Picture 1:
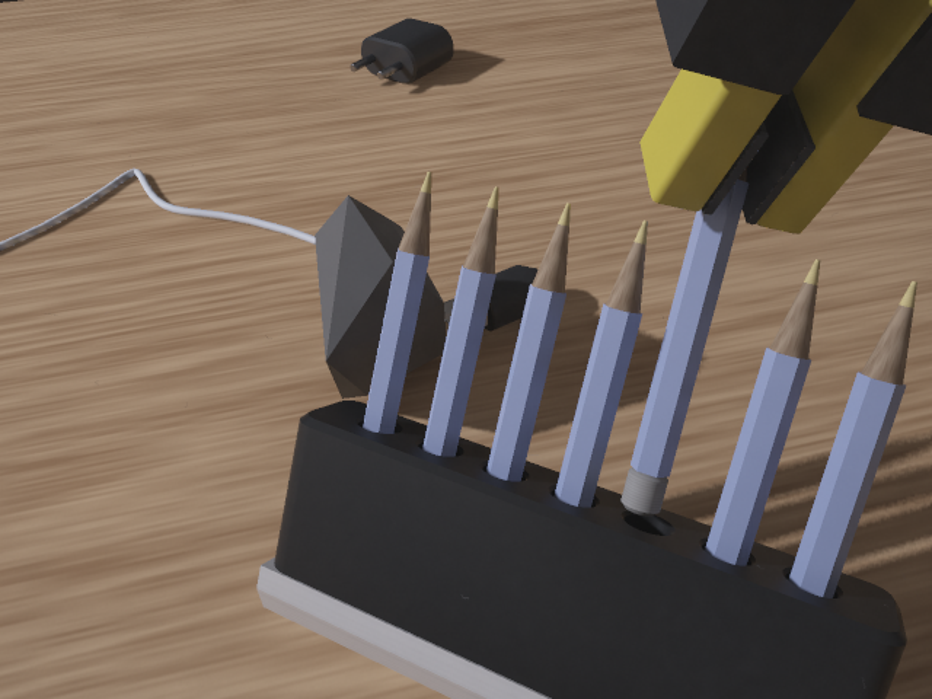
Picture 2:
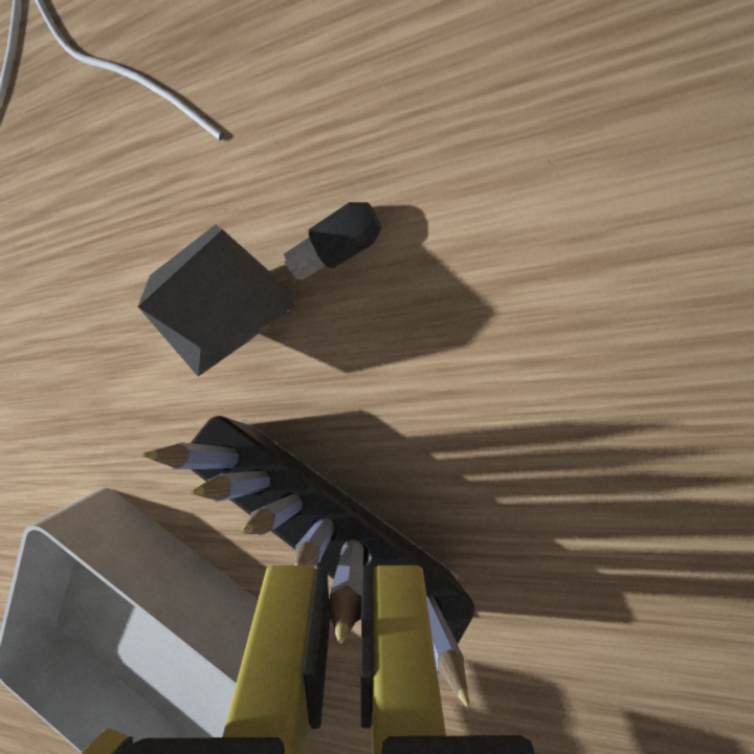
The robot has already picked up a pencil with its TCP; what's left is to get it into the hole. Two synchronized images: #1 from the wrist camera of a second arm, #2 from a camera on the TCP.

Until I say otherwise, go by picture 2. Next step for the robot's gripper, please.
Tilt the pencil's tail end 3 deg toward the bottom of the picture, pivoting on its leading end. Shift the pencil 1.5 mm to the right and 2.1 mm toward the bottom of the picture. Then slide it straight in.
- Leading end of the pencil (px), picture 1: (639, 509)
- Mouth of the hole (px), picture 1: (647, 522)
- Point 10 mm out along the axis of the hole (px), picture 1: (660, 478)
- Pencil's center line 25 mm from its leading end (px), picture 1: (669, 395)
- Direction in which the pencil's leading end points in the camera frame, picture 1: [-0.21, 0.96, 0.17]
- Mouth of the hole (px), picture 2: (356, 555)
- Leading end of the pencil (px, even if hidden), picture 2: (352, 551)
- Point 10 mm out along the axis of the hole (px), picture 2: (356, 562)
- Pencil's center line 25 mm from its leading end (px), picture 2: (350, 564)
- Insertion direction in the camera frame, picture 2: [-0.02, 0.23, 0.97]
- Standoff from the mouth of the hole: 1.7 mm
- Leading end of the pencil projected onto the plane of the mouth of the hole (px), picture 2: (352, 550)
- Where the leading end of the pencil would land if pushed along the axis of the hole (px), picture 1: (637, 517)
